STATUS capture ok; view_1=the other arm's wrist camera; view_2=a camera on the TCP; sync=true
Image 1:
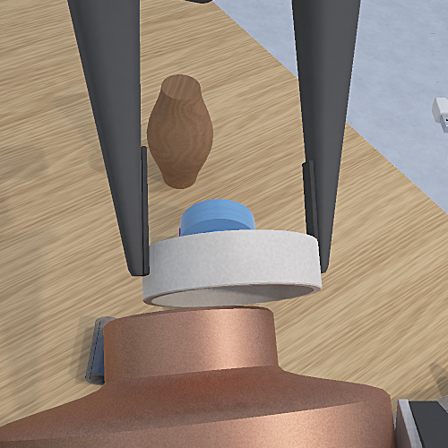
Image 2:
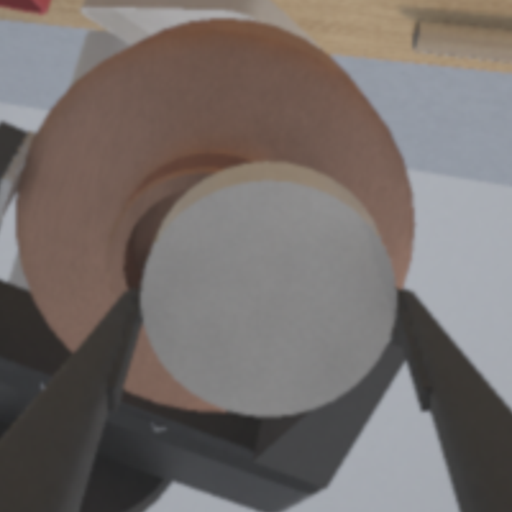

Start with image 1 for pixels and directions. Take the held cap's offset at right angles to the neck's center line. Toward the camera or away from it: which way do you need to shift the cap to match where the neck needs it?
Toward
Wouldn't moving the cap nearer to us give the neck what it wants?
Yes
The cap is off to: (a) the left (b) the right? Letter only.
b
